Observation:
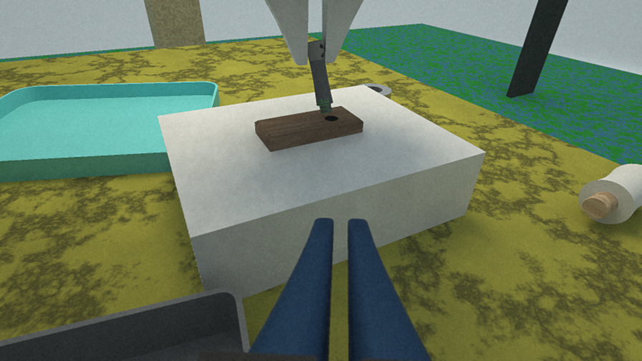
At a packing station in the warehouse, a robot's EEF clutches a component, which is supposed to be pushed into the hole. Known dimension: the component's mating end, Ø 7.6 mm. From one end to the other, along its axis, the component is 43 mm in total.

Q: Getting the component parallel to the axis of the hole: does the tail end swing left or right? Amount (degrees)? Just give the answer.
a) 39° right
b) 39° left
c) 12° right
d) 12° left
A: c
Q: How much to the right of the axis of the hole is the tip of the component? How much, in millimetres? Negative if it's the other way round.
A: -3.5
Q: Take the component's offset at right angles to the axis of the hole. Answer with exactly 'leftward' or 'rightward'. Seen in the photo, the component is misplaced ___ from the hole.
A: leftward
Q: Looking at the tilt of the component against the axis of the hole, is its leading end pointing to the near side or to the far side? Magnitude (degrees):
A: near side, 8°
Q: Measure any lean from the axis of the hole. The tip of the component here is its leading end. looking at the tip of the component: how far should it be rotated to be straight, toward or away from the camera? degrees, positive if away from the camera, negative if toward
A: +8°
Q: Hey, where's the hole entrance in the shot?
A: (331, 118)
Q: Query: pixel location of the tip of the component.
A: (326, 112)
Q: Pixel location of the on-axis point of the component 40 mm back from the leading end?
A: (314, 47)
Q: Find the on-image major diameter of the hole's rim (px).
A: 13 px
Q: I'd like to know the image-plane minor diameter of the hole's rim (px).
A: 5 px
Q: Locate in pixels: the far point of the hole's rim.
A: (331, 115)
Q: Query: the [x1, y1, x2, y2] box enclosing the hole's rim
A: [324, 115, 338, 121]
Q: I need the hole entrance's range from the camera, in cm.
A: 22.5 cm
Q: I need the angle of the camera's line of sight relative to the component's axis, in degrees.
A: 76°
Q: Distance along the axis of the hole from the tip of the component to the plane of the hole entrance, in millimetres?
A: 3.6 mm
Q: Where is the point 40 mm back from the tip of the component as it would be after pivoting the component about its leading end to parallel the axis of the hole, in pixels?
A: (328, 47)
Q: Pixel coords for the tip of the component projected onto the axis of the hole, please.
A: (331, 113)
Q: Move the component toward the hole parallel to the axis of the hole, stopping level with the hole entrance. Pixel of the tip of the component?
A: (326, 117)
